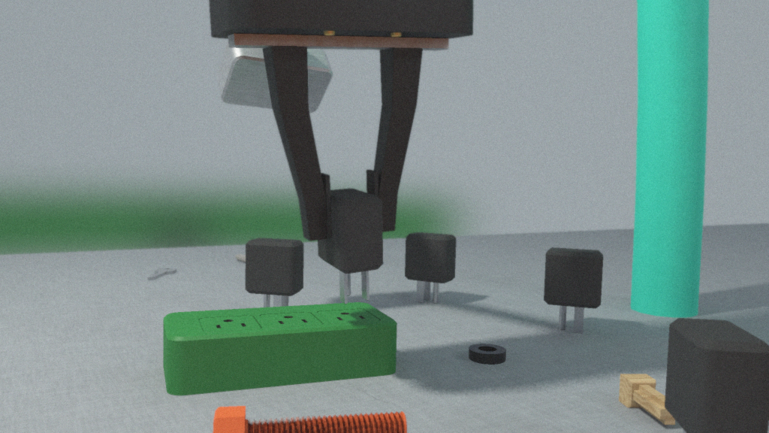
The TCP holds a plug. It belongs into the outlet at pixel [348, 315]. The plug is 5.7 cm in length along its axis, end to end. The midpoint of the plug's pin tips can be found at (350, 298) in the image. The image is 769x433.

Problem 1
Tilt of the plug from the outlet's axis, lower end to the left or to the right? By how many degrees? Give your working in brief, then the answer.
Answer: Lower end at (350, 298)
50 mm back along its center line: (348, 206)
If it were straight, that would be at (352, 205)
The difference has a component of 4.4 px to the left
At about 1.9 px/mm, that's 4.4 / 1.9 = 2.3 mm
Its rear end leans asin(2.3 / 50) = 3° that way, so its lower end points to the right
Answer: right, 3 deg
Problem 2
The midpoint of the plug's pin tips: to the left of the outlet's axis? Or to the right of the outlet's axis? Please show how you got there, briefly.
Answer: Lower end at (350, 298), outlet at (348, 315)
Gap along the axis ≈ 12.9 mm
Pushed straight in, it lands at (350, 321)
Its miss has a component of 2.5 px to the right
Scale that way ≈ 1.82 px/mm
Offset = 2.5 / 1.82 = 1.4 mm
Answer: right
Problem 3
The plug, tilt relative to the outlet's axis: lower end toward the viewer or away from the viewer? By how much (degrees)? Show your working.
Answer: If it were straight, the plug would be seen about 78° from end-on
It's seen about 72° from end-on
Its rear end leans 78 - 72 = 6° toward the viewer, so its lower end points away from the viewer
Answer: away, 6 deg
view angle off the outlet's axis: 77 deg
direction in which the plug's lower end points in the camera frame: [0.02, 0.98, 0.19]
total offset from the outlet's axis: 13.6 mm
